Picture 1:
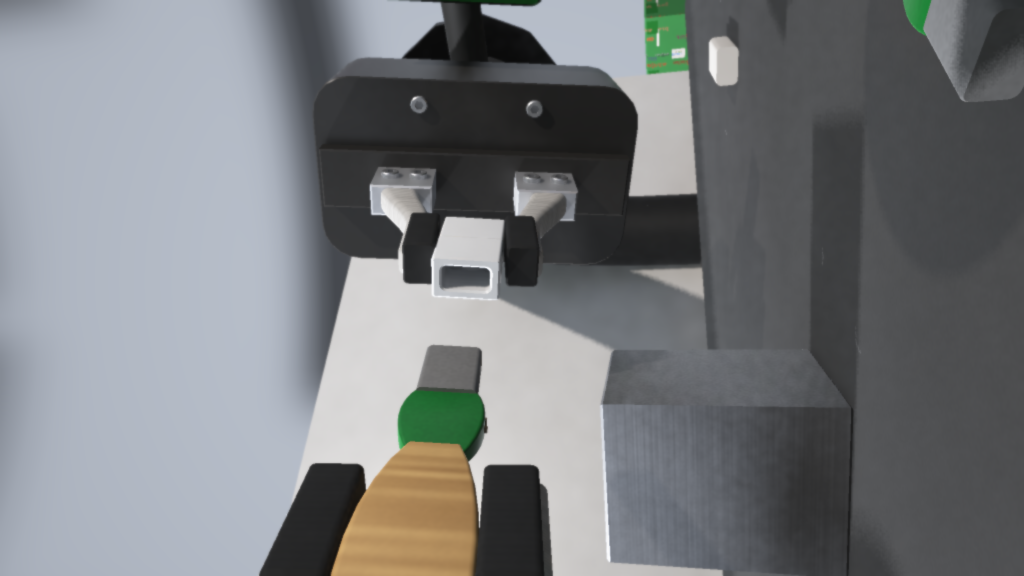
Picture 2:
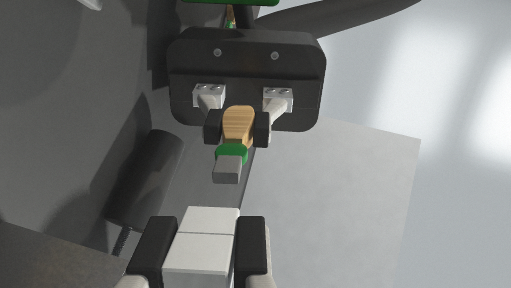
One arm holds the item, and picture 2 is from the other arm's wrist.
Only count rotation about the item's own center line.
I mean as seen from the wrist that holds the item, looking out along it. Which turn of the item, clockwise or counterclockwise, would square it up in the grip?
counterclockwise
